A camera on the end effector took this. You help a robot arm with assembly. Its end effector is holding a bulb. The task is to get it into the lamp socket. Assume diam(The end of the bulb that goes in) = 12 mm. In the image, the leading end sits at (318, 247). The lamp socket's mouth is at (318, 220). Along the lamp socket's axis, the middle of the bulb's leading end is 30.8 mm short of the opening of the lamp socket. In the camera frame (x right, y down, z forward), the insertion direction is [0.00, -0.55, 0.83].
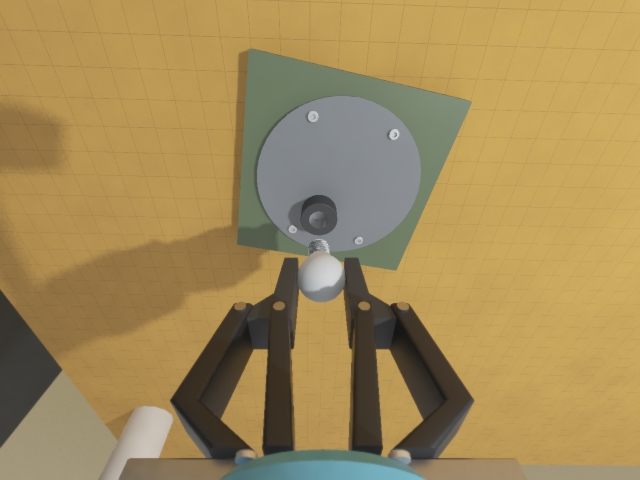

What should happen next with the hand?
Tilt the bulb's back end 3 degrees to the left, pivoting on its leading end. Then guide it straight in.
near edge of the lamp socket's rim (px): (319, 211)
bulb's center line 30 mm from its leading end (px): (321, 282)
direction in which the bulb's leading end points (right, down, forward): [-0.05, -0.55, 0.83]
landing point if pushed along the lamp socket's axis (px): (318, 220)
